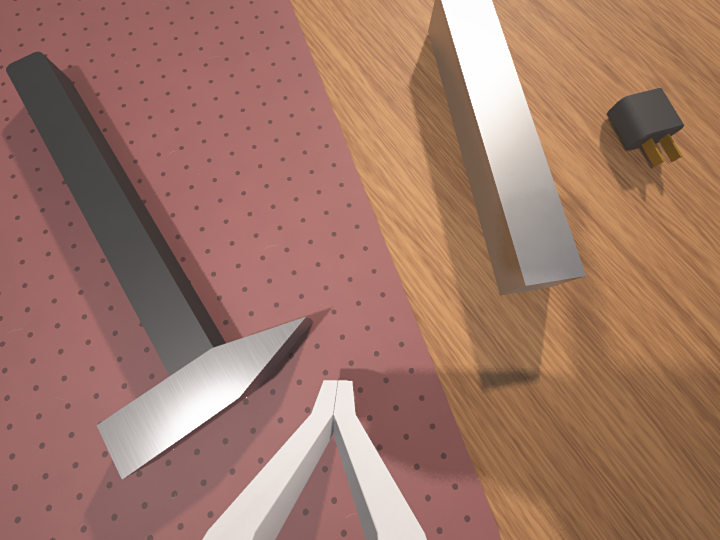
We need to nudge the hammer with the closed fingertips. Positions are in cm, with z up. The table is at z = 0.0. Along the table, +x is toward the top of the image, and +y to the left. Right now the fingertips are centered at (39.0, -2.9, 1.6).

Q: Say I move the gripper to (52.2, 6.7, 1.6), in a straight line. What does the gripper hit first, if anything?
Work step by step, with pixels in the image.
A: Path of the gripper's tip: (337, 389) to (184, 161)
Height above the table: 1.6 cm to 1.6 cm
After 2.8 cm, a finger hits the hammer at (293, 335).
Answer: The hammer

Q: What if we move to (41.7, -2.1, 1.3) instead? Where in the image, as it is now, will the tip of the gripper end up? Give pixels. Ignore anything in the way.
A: (324, 336)
